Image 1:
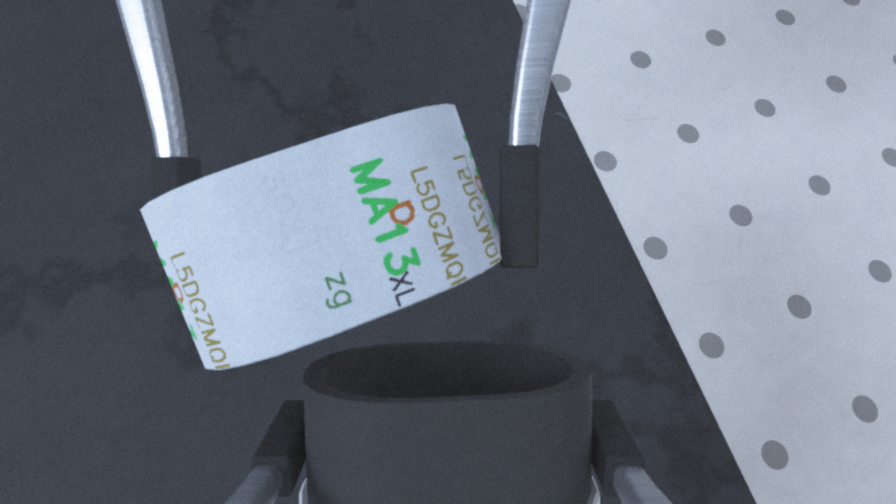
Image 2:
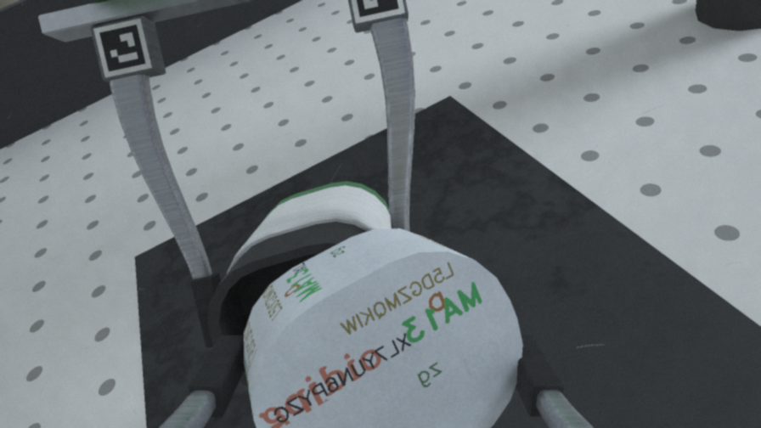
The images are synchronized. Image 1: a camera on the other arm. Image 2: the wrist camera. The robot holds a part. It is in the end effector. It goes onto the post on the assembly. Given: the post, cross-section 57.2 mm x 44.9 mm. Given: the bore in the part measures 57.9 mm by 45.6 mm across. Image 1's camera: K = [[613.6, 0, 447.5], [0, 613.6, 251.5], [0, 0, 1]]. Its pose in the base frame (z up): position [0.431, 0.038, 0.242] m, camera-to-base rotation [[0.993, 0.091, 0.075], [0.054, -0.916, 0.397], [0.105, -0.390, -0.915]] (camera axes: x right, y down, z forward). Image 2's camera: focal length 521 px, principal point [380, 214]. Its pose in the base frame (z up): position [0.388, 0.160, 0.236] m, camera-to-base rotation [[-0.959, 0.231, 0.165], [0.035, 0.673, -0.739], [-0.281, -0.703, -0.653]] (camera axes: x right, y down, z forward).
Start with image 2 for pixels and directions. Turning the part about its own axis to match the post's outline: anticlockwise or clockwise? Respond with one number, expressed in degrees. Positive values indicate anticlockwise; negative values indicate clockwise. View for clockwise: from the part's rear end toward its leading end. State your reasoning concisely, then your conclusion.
Across its leading end, its midline runs from [256, 390] to [454, 276]
Matched to the post, that would run from [250, 378] to [458, 287]
So it's rolled about 7° anticlockwise
Answer: -7
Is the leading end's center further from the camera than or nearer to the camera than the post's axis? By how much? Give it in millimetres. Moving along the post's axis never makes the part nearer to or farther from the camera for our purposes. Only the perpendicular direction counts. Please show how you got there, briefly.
Image 2: leading end at [360, 330], post at [304, 322]
Image 1: leading end at [359, 303], post at [447, 366]
Let g be the gap along the axis, d the offset away from image 2's camera, and s the offset to the right in image 2
s ≈ 15.9 mm
In image 2 it looks -1.9 mm out along the axis: 0.45 g + 0.89 d - 0.1 s = -1.9
In image 1 it looks 12.7 mm out along the axis: 0.97 g + 0.24 d + 0.1 s = 12.7
Solving: g = 13.2 mm, d = -7.0 mm
Answer: 7.0 mm nearer
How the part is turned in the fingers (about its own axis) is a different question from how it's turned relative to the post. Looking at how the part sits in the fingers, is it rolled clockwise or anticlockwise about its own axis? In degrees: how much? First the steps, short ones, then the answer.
Across its leading end, its midline runs from [256, 390] to [454, 276]
Square in the fingers, that would run from [243, 344] to [462, 318]
So it's rolled about 25° anticlockwise
Answer: 25 deg anticlockwise
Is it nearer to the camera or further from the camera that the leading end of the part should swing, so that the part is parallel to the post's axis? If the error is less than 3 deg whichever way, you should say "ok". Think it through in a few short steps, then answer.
Leading end at [360, 330]
30 mm back along its center line: [398, 378]
If it were straight, that would be at [355, 394]
The difference has a component of 18.8 px nearer to the camera
At about 4.13 px/mm, that's 18.8 / 4.13 = 4.6 mm
Its rear end leans asin(4.6 / 30) = 9° that way, so its leading end points further from the camera
Answer: Nearer
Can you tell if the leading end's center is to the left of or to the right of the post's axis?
Right
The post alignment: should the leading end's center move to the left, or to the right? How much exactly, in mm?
15.9 mm left
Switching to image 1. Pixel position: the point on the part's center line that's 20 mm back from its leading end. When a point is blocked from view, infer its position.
[324, 209]
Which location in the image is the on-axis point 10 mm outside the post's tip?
[446, 317]
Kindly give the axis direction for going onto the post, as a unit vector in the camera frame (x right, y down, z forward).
[0.01, 1.00, 0.08]
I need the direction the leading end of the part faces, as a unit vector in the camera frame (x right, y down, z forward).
[0.33, 0.94, 0.11]
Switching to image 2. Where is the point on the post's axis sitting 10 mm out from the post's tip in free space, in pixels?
[299, 338]
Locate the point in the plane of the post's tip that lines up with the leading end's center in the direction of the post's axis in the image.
[361, 309]
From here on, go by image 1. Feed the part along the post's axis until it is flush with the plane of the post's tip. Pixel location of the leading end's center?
[361, 368]
